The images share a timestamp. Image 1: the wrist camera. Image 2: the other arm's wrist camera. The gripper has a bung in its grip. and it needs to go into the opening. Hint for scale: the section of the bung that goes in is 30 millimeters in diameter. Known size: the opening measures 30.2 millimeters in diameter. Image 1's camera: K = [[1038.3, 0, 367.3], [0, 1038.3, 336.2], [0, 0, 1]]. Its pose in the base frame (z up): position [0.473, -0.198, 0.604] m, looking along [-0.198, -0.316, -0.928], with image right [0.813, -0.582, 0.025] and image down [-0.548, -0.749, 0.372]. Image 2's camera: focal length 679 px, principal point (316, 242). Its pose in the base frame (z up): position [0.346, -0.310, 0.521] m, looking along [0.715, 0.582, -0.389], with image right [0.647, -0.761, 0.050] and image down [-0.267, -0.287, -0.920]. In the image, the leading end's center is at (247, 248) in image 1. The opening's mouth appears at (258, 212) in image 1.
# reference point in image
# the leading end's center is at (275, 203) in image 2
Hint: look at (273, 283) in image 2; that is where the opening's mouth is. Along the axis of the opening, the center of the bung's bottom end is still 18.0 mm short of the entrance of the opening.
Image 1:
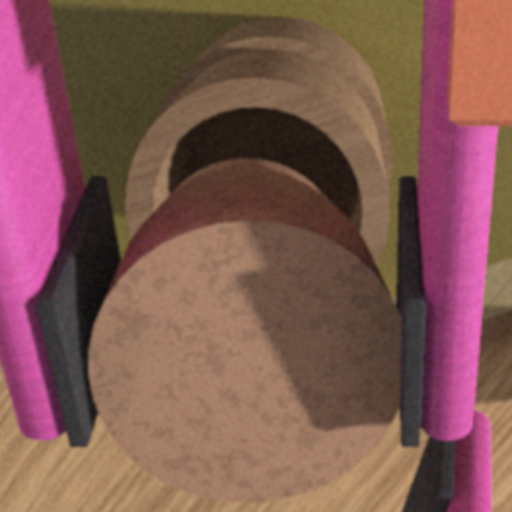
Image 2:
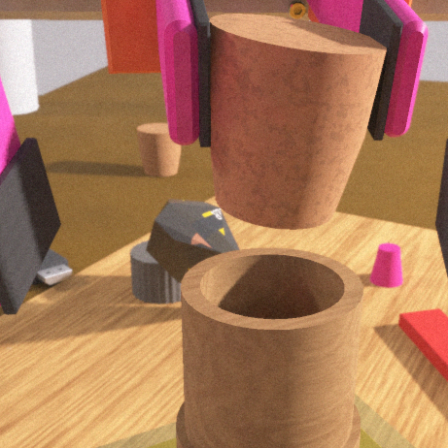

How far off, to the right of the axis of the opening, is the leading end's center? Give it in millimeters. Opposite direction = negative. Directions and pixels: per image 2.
0
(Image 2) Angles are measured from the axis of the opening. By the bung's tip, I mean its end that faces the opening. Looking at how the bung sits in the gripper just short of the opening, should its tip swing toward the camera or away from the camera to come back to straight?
Its tip should swing 3.4° toward the camera.
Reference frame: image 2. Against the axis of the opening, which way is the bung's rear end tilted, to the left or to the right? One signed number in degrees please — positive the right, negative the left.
5.9
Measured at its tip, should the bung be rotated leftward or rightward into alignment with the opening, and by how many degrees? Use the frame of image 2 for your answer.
Rightward, 5.9°
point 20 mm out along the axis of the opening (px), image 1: (246, 253)
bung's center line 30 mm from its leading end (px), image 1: (251, 355)
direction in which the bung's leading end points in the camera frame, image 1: [-0.11, -0.44, 0.89]
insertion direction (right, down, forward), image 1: [-0.03, -0.37, 0.93]
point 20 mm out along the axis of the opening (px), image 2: (275, 193)
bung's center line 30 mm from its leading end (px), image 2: (296, 51)
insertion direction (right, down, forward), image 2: [-0.05, 0.92, 0.39]
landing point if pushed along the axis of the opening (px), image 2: (272, 283)
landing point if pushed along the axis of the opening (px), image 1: (258, 212)
